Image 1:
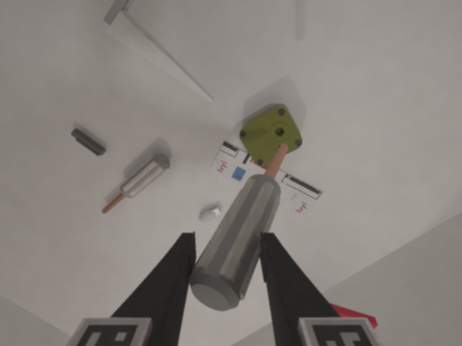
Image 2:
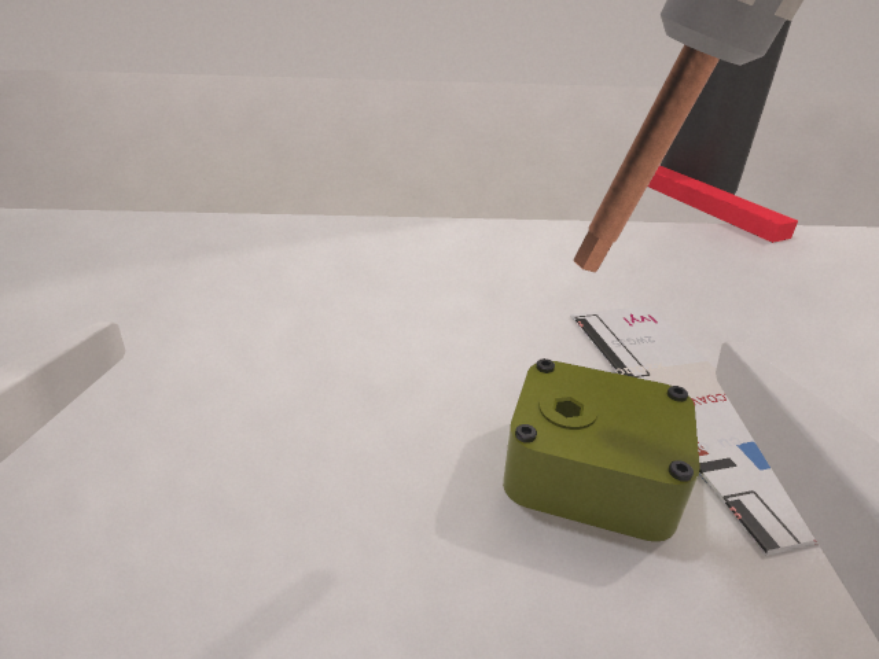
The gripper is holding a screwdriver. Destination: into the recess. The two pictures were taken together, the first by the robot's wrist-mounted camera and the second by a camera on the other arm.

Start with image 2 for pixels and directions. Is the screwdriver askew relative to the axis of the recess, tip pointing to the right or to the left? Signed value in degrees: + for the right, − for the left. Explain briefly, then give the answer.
Tip at [585, 264]
50 mm back along its center line: [686, 80]
If it were straight, that would be at [623, 65]
The difference has a component of 65.3 px to the right
At about 4.67 px/mm, that's 65.3 / 4.67 = 14.0 mm
Its tail end leans asin(14.0 / 50) = 16° that way, so its tip points to the left
So: -16

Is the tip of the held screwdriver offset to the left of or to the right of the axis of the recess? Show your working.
Tip at [585, 264], recess at [568, 407]
Gap along the axis ≈ 50.6 mm
Pushed straight in, it lands at [559, 405]
Its miss has a component of 9.5 px to the left
Scale that way ≈ 3.19 px/mm
Offset = 9.5 / 3.19 = 3.0 mm
So: Left

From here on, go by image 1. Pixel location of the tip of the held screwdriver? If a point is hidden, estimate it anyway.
[283, 146]

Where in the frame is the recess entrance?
[279, 131]

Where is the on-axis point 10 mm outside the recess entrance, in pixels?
[279, 134]

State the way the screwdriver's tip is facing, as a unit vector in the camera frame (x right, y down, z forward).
[0.38, -0.53, 0.75]

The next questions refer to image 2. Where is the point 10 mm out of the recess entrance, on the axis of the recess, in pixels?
[573, 382]

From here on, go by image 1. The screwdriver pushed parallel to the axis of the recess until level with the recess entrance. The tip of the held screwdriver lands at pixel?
[282, 130]
